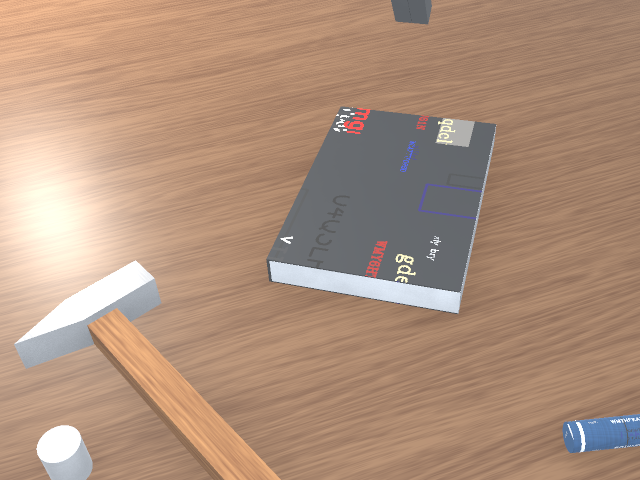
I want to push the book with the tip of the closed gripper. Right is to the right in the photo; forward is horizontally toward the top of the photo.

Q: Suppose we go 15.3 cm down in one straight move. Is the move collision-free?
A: No
